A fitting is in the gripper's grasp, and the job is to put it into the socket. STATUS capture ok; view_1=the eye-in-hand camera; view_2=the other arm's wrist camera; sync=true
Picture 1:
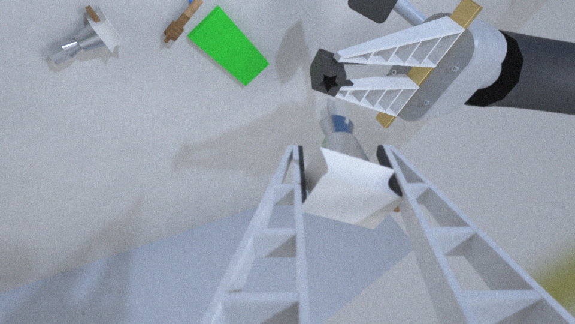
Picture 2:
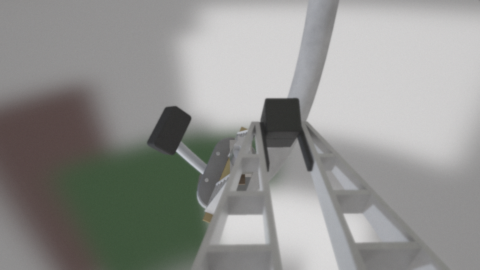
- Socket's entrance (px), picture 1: [329, 82]
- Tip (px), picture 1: [333, 107]
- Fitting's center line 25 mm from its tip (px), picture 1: [340, 145]
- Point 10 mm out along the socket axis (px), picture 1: [330, 92]
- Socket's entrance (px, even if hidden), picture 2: [275, 132]
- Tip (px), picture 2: [242, 141]
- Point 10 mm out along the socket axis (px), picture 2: [273, 138]
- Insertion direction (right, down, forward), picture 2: [0.02, -0.33, -0.94]
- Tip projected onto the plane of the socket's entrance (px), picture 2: [245, 112]
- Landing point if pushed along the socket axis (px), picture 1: [323, 53]
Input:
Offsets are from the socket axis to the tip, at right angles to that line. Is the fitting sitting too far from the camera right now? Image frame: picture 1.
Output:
No
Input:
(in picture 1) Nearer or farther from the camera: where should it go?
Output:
farther
